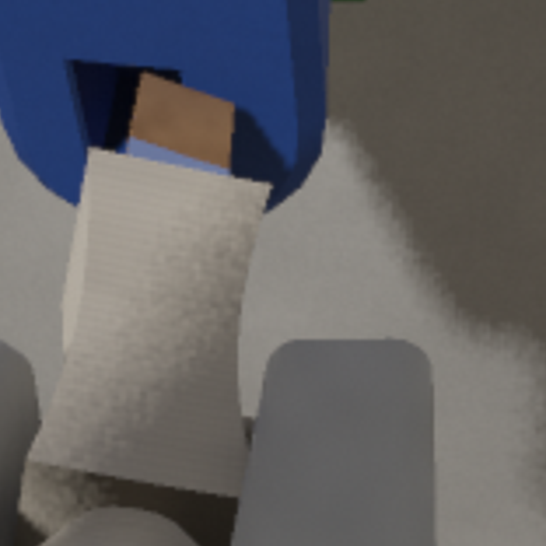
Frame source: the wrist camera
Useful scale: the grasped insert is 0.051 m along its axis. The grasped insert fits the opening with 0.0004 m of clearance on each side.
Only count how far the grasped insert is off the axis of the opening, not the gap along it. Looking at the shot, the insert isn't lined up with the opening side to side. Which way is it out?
Right
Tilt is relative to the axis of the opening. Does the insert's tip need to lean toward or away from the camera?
It needs to lean toward the camera.
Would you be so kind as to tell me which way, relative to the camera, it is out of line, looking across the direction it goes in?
Toward the camera
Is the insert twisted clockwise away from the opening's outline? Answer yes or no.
Yes
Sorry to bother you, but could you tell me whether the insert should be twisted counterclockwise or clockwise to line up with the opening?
Counterclockwise
